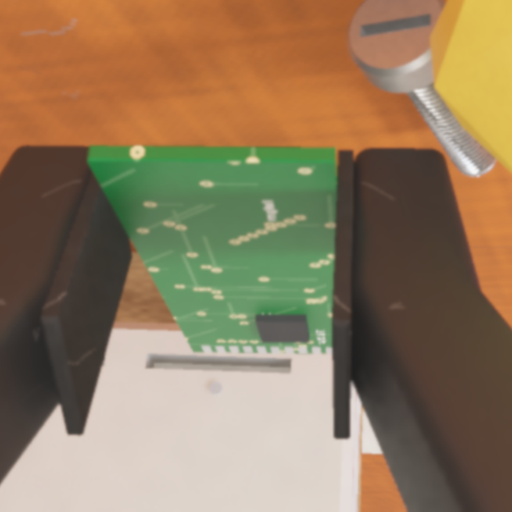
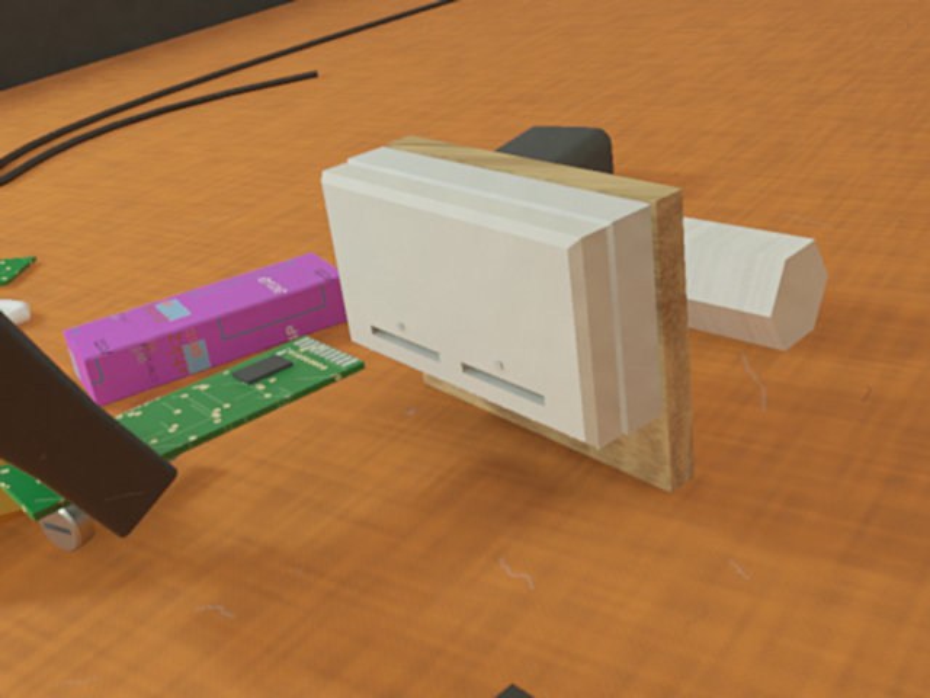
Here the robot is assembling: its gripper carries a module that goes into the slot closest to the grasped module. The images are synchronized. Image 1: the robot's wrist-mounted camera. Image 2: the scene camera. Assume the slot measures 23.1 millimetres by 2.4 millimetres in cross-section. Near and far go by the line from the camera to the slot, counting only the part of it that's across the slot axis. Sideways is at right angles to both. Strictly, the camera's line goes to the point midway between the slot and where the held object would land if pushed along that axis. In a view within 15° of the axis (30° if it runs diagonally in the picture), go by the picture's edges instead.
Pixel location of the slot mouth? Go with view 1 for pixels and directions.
[218, 363]
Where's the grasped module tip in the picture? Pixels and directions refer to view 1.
[268, 348]
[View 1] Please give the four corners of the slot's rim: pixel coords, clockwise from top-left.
[146, 353], [291, 358], [290, 373], [145, 368]
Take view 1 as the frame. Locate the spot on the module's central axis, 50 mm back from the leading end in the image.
[232, 226]
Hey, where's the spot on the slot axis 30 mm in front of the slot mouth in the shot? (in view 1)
[187, 306]
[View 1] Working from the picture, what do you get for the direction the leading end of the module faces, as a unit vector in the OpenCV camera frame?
[0.02, 0.42, 0.91]
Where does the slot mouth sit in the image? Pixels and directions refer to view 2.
[404, 343]
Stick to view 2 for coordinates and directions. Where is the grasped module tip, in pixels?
[334, 351]
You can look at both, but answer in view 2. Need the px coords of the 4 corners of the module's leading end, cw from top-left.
[305, 335], [365, 361], [366, 368], [307, 342]
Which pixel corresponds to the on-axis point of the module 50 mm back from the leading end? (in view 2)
[108, 452]
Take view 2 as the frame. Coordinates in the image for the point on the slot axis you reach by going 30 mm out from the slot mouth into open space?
[282, 401]
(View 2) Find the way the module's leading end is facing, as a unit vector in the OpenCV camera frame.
[0.76, -0.37, 0.54]
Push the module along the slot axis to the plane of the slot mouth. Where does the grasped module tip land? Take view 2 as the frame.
[377, 331]
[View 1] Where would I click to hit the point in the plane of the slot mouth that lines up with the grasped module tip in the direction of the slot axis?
[275, 367]
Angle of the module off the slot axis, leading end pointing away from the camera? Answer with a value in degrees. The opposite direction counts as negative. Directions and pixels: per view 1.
1
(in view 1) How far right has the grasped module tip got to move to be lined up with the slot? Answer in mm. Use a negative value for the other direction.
-7.9
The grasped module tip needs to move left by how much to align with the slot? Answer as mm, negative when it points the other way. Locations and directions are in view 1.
7.9
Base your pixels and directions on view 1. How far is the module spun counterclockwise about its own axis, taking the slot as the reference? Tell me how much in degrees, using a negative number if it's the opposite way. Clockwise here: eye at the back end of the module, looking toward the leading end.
2
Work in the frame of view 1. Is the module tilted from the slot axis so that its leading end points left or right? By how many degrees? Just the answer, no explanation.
left, 1°
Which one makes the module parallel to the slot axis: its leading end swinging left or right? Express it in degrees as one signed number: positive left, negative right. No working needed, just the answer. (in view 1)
-1
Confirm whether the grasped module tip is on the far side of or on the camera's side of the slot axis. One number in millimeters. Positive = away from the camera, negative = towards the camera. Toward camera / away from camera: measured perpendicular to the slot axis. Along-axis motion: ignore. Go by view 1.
-4.5
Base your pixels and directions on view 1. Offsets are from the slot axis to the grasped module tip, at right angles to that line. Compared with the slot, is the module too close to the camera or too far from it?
Too close
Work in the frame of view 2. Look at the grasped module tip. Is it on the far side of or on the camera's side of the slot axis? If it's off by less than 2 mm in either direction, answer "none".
far side
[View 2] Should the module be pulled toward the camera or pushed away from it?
pulled
